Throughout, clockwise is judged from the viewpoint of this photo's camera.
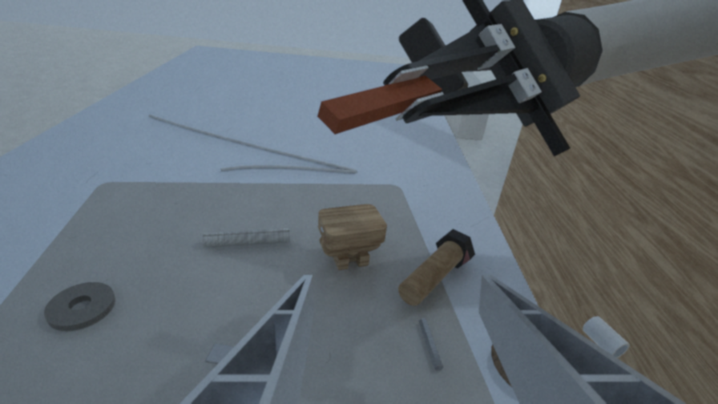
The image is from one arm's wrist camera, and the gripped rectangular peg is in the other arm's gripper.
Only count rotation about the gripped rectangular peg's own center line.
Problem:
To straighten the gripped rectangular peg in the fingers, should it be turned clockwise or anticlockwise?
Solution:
Clockwise
